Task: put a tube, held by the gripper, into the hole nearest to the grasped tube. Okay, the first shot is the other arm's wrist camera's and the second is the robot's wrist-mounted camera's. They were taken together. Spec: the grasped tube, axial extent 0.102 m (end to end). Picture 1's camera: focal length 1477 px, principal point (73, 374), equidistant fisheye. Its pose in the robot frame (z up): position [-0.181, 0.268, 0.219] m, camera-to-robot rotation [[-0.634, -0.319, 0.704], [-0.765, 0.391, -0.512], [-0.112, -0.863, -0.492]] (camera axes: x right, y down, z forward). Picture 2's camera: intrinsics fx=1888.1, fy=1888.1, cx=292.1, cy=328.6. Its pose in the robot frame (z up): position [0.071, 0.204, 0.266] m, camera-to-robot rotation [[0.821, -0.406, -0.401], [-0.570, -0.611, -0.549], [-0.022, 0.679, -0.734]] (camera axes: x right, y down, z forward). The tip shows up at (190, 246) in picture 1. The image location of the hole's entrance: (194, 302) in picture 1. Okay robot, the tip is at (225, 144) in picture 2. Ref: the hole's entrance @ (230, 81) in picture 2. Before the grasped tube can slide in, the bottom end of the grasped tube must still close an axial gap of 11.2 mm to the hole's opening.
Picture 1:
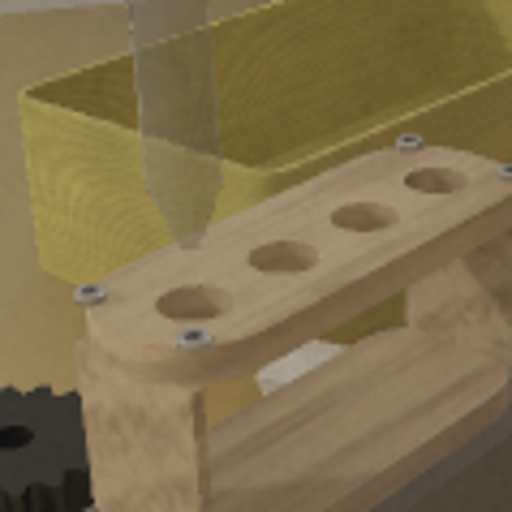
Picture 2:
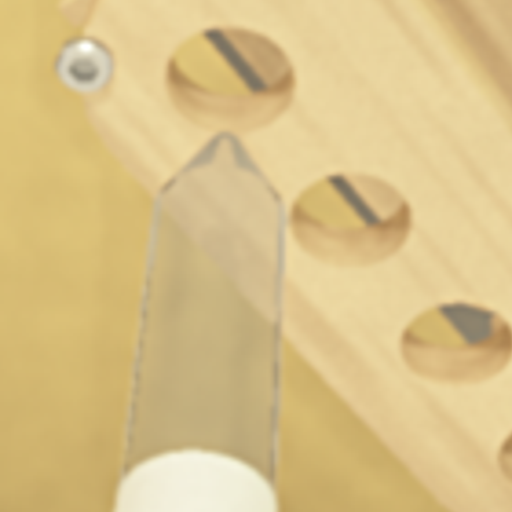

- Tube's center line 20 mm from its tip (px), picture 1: (180, 140)
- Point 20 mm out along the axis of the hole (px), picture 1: (186, 200)
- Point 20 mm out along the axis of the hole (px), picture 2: (221, 197)
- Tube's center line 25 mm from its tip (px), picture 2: (212, 305)
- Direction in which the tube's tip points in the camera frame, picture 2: [0.02, -0.68, 0.73]
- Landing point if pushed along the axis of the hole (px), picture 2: (230, 81)
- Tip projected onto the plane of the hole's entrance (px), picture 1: (194, 302)
